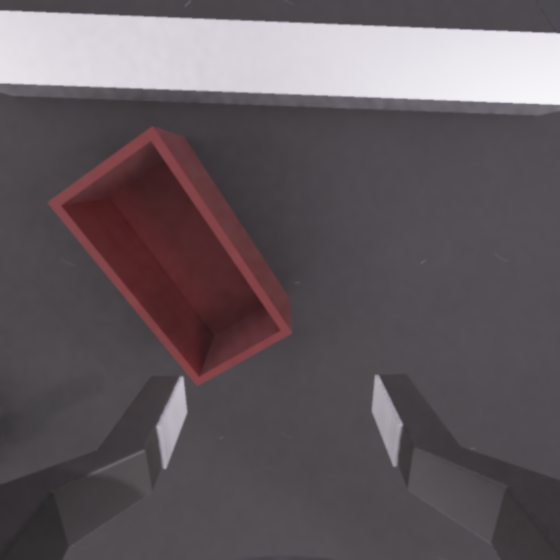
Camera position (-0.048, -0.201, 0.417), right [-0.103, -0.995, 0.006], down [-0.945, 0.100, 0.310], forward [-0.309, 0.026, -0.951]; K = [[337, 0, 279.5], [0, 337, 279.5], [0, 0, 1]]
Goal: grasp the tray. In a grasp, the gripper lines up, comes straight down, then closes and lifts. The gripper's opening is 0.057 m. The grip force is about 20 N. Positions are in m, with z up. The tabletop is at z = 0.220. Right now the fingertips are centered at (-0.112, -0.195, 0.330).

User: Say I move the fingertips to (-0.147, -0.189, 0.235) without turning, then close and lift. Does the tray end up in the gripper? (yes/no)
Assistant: no
